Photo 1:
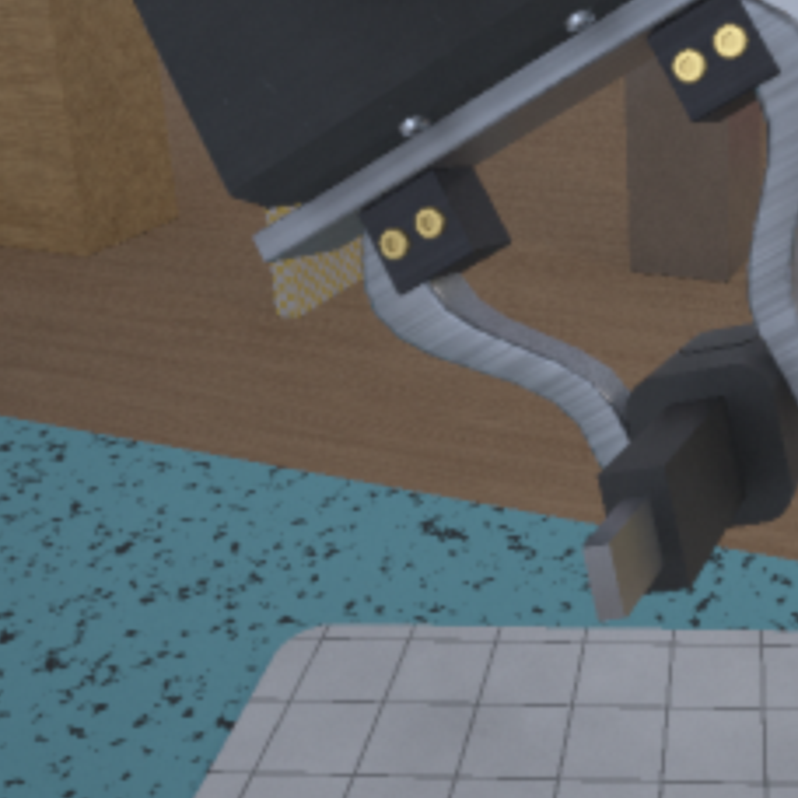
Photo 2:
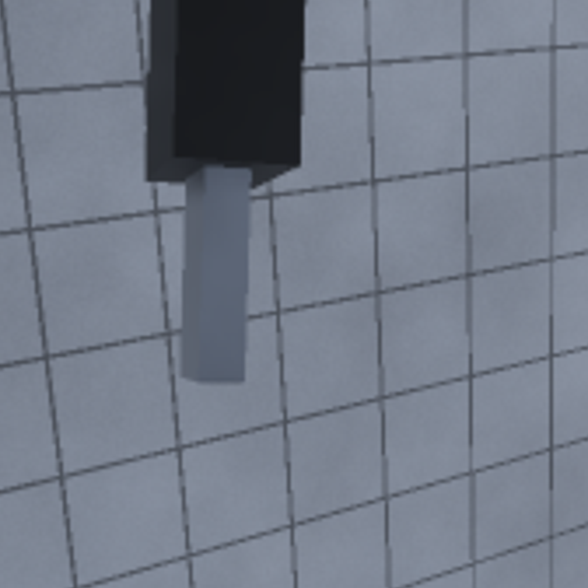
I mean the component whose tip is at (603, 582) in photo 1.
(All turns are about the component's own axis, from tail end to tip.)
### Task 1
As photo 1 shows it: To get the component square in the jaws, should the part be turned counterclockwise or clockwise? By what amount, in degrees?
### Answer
17° counterclockwise
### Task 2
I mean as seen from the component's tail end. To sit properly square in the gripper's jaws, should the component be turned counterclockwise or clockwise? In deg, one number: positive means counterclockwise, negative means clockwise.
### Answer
-17
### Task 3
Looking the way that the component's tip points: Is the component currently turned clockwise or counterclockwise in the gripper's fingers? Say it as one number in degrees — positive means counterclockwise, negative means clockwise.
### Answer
+17
